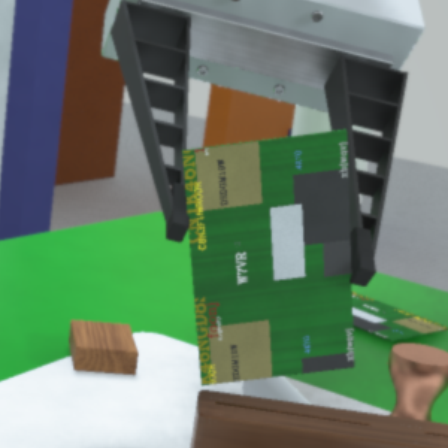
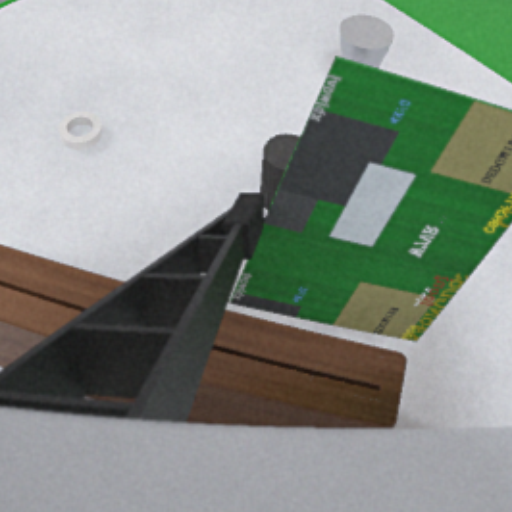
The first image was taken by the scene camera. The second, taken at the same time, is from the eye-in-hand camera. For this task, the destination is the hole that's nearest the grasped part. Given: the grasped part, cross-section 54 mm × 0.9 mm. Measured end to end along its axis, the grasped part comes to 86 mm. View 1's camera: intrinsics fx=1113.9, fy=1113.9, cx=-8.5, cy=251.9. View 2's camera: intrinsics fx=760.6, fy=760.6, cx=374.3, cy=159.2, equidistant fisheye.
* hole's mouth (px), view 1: (291, 413)
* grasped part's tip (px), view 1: (277, 376)
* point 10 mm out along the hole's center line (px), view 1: (296, 388)
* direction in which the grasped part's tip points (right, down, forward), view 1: [0.13, 0.94, 0.31]
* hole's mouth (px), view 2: (287, 365)
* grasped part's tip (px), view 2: (325, 323)
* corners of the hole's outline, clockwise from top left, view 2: (199, 340), (378, 384), (377, 389), (197, 344)
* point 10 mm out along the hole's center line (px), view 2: (289, 349)
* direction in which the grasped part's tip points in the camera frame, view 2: [-0.36, 0.66, 0.65]
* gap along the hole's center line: 16 mm
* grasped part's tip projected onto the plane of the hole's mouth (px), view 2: (319, 350)
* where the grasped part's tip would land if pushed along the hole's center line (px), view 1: (270, 418)
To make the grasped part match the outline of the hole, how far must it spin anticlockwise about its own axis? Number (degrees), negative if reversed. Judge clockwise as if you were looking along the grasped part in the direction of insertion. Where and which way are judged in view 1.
-10.0
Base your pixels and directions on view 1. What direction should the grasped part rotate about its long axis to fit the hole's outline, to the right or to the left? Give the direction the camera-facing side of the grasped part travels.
left
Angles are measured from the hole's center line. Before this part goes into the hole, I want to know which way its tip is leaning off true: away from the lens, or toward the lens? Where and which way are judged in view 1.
Away from the lens
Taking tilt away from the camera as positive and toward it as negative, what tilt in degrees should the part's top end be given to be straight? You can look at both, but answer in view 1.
+6.0°
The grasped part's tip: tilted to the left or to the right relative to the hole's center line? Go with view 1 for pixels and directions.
right
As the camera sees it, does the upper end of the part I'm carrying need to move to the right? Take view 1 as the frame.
Yes
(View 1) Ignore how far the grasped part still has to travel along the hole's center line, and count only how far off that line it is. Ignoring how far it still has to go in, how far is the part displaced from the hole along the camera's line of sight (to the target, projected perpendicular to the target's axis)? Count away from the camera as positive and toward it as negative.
-8 mm
